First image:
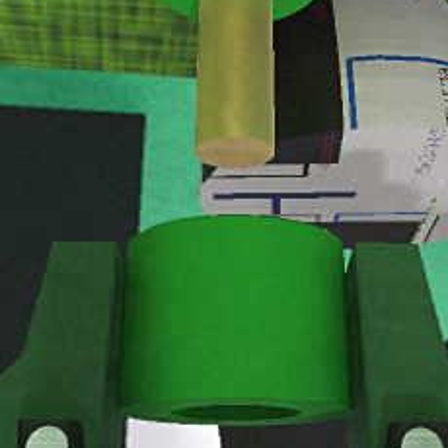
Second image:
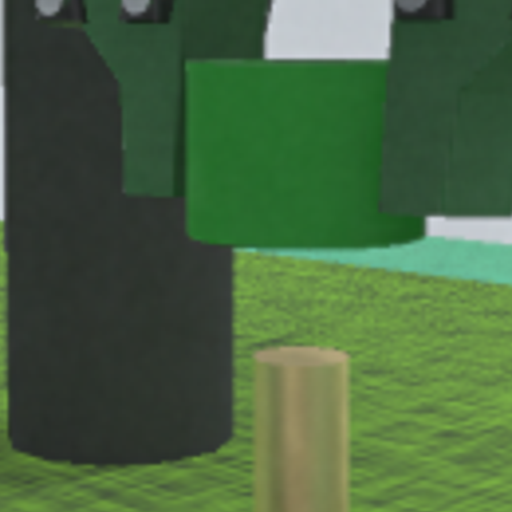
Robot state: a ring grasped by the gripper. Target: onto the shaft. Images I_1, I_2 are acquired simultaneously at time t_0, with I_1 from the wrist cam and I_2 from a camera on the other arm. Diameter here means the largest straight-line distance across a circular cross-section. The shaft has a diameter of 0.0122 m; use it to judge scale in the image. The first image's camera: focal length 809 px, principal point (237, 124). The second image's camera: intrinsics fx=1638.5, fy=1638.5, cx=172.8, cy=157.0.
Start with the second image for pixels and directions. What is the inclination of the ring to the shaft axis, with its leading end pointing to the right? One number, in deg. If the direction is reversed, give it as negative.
0
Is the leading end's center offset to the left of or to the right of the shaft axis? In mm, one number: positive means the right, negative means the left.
1
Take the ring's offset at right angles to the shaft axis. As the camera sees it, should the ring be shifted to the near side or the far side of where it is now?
the near side
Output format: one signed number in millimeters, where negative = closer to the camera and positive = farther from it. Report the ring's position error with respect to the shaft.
1
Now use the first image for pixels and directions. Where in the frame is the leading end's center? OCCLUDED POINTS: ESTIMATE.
(235, 250)
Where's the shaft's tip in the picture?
(234, 153)
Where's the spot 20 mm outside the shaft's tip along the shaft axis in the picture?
(233, 283)
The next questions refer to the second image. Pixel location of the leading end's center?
(306, 234)
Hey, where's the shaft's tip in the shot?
(300, 356)
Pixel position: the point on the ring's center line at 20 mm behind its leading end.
(306, 76)
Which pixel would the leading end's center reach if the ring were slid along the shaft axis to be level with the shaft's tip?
(306, 354)
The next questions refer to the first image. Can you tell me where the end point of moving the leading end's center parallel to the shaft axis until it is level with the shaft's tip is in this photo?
(235, 150)
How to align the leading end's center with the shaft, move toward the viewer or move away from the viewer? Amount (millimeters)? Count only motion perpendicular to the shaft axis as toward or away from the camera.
Away, 1 mm
